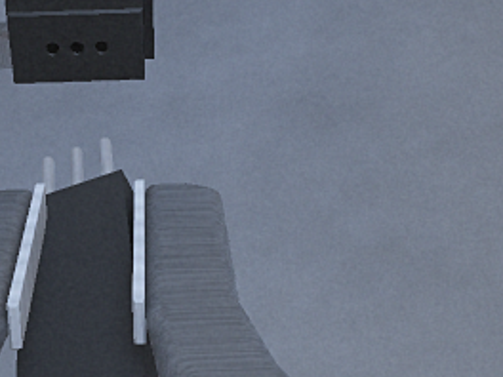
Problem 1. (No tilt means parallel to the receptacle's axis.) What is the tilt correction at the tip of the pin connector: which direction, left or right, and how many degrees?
Right, 6°
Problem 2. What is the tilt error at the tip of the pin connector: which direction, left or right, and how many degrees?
Left, 6°
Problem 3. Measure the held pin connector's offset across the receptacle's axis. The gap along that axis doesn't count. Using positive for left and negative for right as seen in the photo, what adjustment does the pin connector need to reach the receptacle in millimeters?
+1.3 mm
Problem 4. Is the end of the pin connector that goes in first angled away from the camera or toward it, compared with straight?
toward
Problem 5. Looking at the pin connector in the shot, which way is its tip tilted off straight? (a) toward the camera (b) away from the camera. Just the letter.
a
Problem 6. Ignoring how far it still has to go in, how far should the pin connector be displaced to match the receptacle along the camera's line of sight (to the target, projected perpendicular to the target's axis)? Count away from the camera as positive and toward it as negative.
+1.5 mm
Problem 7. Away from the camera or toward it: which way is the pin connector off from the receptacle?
toward
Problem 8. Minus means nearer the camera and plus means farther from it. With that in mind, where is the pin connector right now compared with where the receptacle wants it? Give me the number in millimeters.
-1.5 mm
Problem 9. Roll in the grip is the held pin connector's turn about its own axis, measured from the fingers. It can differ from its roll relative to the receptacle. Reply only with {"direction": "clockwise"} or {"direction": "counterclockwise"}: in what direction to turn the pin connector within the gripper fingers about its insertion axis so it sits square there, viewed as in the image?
{"direction": "clockwise"}
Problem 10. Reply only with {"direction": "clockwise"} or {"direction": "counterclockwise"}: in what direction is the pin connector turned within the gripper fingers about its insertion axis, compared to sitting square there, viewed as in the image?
{"direction": "counterclockwise"}
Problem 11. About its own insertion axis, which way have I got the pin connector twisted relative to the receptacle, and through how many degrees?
Counterclockwise, through 18 degrees.
